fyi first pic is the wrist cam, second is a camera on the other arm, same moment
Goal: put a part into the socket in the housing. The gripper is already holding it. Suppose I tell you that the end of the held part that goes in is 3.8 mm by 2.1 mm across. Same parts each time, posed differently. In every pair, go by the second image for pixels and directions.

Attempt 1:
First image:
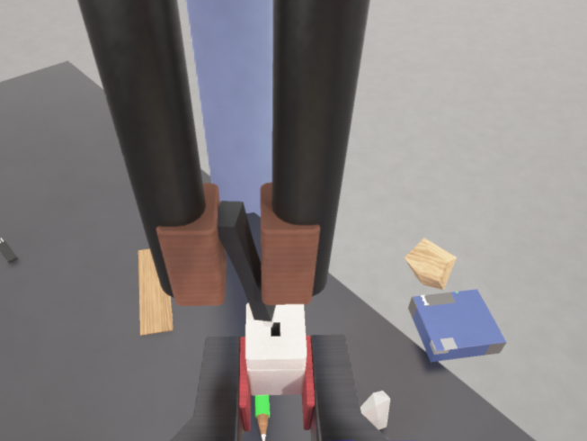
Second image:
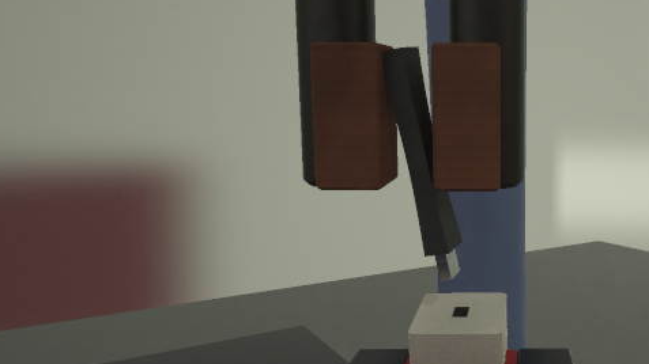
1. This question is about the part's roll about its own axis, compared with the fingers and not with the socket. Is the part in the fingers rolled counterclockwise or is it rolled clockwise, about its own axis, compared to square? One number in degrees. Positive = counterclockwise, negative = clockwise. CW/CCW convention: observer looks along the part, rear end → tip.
-14.7
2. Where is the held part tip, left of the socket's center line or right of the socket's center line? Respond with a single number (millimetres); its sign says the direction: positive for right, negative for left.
-1.6
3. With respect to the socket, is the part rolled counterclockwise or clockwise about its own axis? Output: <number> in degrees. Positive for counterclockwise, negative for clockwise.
-14.7
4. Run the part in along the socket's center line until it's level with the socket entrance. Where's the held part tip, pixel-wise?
(451, 315)

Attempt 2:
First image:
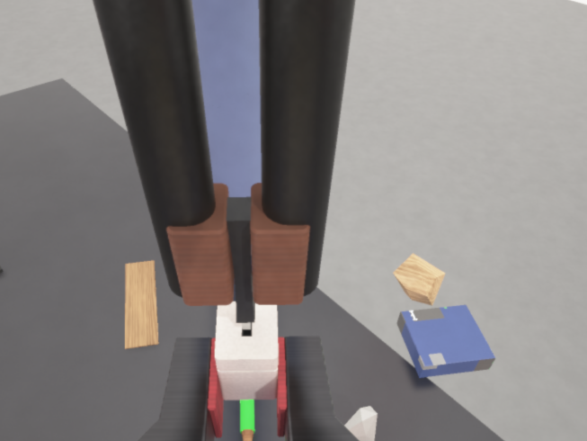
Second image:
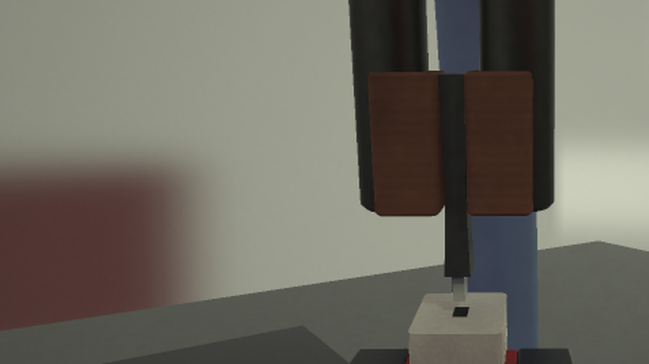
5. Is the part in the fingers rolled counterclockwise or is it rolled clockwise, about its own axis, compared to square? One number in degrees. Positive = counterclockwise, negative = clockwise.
0.0
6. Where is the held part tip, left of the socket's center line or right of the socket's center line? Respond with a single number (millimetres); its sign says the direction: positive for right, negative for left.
0.0
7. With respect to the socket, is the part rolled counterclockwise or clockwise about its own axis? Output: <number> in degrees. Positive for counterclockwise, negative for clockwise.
0.0
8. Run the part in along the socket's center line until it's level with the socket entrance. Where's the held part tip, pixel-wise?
(460, 311)

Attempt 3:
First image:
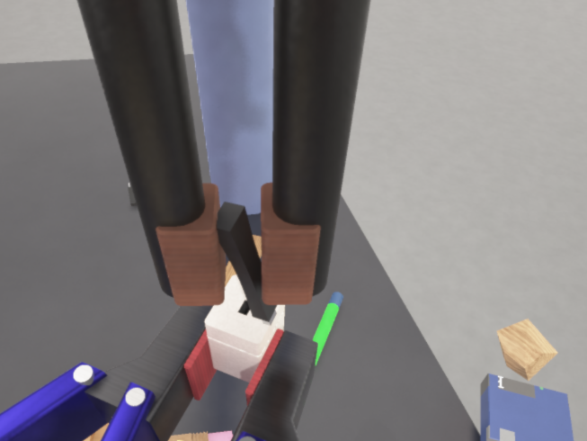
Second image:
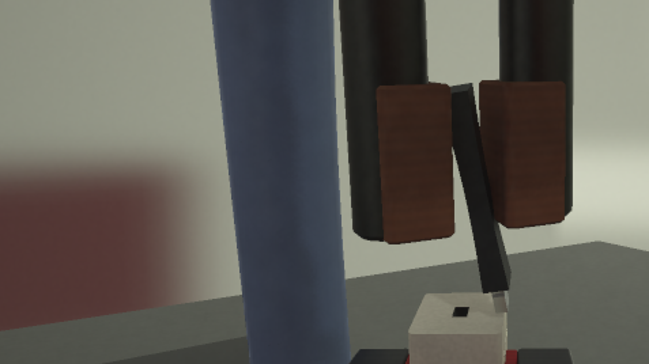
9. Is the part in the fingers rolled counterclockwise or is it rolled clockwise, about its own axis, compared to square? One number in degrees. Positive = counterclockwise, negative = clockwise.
-26.1
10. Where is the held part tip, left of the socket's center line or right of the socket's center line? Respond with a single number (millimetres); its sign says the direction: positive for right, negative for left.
7.2
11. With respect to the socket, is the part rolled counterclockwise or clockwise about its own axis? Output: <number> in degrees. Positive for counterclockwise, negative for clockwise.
-1.7
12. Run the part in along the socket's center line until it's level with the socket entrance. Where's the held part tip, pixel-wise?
(502, 315)

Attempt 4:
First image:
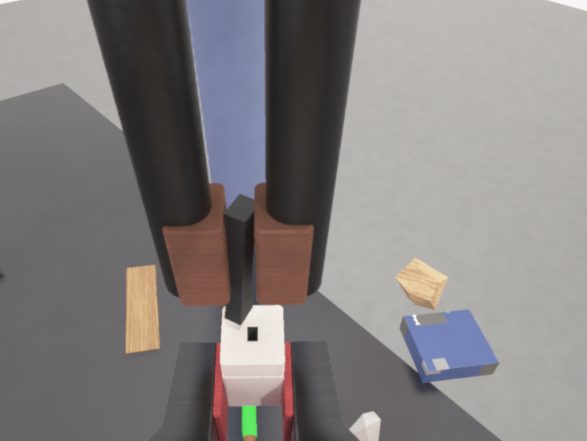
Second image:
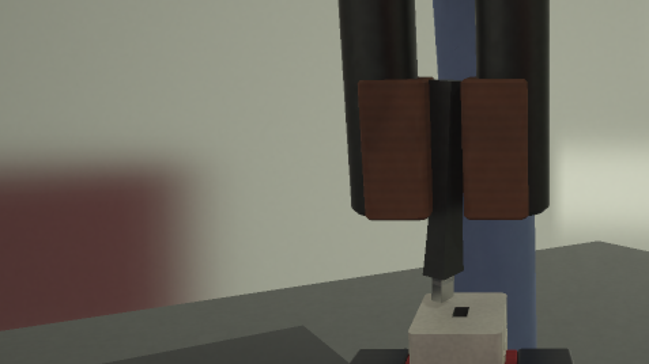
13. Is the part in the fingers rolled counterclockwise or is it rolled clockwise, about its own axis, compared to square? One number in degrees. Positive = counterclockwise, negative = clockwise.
-27.3
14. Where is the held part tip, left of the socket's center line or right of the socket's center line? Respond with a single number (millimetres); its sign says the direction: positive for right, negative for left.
-3.1
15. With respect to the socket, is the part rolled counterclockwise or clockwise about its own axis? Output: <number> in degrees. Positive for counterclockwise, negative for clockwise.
-27.3
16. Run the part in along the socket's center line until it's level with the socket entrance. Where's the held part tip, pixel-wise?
(442, 307)
